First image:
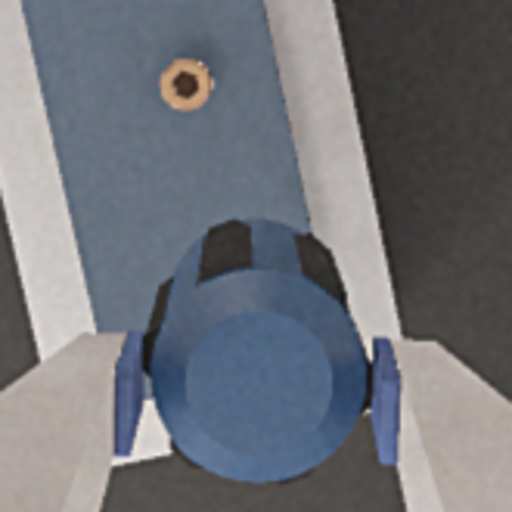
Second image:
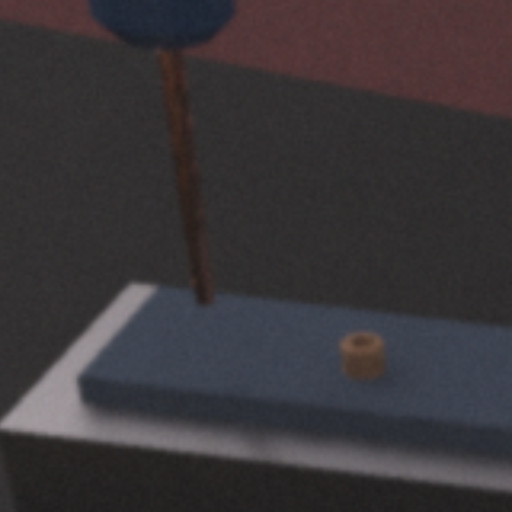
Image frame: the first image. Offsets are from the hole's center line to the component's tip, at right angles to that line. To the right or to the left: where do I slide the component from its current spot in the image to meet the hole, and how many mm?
To the left, 8 mm
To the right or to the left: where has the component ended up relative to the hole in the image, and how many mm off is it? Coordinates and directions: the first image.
To the right, 8 mm
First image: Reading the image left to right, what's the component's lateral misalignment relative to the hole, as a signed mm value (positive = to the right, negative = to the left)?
+8 mm
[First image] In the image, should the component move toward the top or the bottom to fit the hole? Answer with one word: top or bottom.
top
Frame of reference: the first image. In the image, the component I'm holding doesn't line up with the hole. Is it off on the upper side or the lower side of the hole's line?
lower
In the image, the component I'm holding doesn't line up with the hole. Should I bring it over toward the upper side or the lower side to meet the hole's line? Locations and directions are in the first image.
upper
